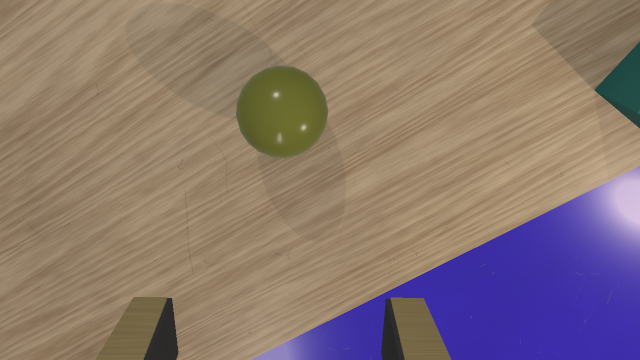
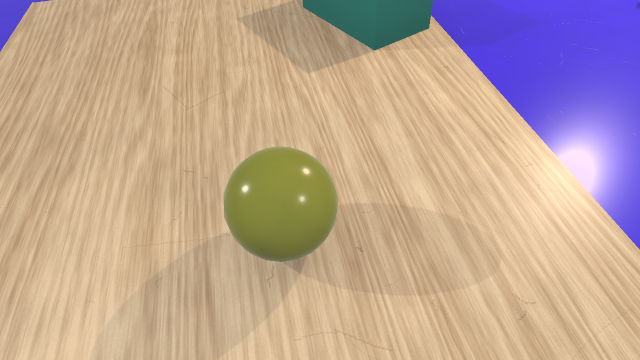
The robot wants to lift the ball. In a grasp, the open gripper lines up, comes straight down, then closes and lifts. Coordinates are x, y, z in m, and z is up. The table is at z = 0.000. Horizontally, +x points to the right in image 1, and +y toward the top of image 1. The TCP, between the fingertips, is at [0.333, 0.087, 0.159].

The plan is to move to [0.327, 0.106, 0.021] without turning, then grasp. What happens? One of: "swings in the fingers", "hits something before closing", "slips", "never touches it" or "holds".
holds

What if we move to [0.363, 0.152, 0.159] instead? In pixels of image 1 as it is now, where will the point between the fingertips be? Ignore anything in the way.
[396, 107]

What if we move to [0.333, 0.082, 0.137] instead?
[283, 293]
